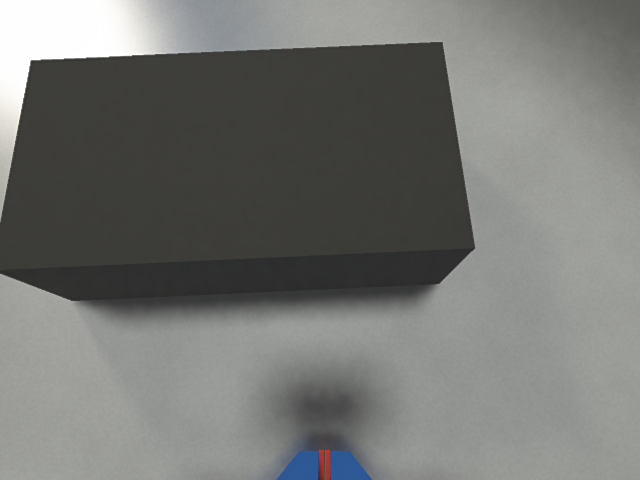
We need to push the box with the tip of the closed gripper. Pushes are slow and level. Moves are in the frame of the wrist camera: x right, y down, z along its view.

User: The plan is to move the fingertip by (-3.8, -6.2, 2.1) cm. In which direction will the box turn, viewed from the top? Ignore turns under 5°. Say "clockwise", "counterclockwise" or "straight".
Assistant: clockwise
